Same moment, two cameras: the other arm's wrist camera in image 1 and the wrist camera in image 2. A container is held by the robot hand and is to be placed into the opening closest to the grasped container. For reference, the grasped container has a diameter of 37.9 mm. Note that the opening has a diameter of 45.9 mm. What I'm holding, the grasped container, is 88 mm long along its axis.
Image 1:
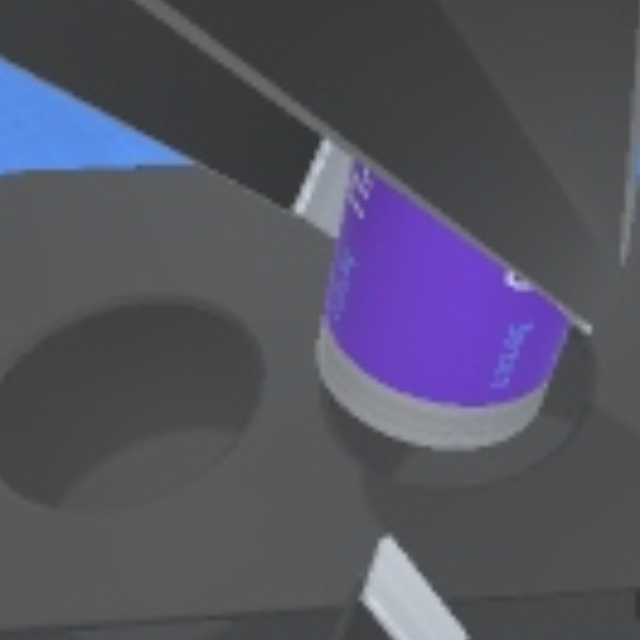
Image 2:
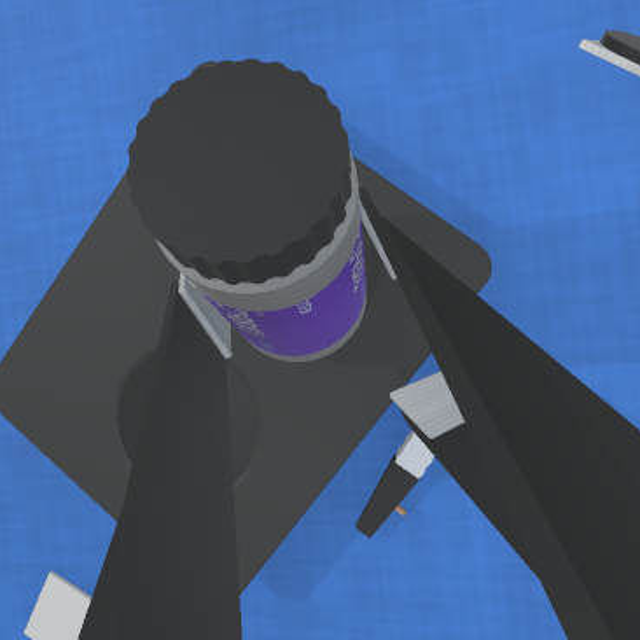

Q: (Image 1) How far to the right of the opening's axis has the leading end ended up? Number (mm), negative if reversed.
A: -4.8
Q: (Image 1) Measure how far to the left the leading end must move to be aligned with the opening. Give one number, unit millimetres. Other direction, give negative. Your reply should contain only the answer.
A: -4.8
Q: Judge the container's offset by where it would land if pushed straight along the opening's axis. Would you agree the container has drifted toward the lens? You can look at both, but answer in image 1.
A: Yes
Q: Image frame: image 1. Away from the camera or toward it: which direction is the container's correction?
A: Away from the camera.
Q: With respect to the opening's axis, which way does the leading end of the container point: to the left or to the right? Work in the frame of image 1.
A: left
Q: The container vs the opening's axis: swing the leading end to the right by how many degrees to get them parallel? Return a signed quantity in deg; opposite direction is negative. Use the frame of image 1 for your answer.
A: 20
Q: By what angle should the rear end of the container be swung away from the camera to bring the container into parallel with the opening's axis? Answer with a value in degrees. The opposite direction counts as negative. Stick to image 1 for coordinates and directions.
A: -6
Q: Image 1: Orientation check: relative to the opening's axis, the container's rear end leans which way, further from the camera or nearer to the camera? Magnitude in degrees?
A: further, 6 deg
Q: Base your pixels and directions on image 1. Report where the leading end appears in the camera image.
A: (431, 375)
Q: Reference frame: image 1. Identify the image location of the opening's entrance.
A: (460, 376)
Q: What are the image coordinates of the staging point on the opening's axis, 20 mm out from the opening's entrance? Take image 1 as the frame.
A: (445, 300)
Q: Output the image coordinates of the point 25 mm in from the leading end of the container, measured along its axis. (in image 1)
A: (464, 258)
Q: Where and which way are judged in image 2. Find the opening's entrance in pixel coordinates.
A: (296, 270)
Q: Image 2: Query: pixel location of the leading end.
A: (298, 294)
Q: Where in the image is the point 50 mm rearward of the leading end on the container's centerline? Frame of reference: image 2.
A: (270, 235)
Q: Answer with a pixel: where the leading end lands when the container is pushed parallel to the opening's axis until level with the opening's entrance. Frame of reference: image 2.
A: (302, 292)
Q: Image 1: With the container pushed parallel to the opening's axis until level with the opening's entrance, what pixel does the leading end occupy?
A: (437, 401)
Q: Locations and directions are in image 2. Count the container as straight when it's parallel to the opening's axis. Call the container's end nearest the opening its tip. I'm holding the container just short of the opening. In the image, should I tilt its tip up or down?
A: Up
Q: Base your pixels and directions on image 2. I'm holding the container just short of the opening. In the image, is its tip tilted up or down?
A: Down
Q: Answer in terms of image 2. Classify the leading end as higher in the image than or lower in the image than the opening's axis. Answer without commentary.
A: lower
